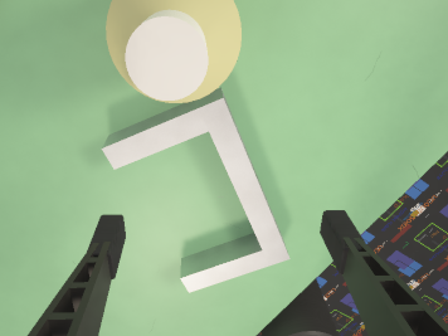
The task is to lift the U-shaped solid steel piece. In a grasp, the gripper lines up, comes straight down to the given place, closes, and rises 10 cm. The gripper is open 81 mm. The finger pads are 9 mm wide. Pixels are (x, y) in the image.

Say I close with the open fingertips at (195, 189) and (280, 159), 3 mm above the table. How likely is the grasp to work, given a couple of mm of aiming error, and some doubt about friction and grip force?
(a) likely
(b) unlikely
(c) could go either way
c
